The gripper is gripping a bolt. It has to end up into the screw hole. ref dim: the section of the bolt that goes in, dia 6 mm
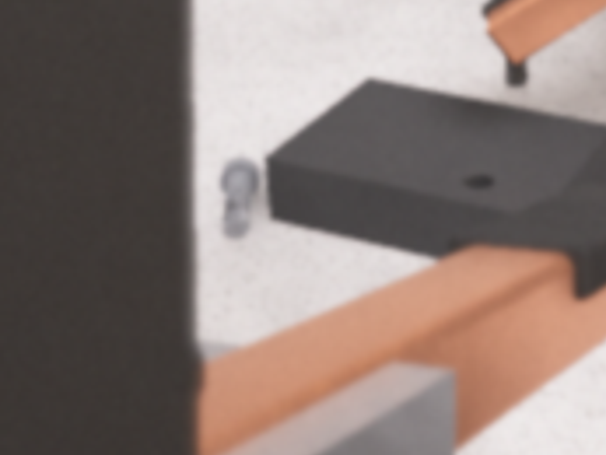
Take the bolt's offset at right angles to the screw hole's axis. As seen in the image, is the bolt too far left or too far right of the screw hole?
Too far right
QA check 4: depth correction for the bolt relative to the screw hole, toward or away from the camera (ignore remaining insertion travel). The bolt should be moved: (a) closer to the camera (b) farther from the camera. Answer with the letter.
a
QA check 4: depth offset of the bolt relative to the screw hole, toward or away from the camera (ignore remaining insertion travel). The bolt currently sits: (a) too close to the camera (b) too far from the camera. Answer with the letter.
b
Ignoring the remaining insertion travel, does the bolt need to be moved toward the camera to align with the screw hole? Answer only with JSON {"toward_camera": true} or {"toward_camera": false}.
{"toward_camera": true}
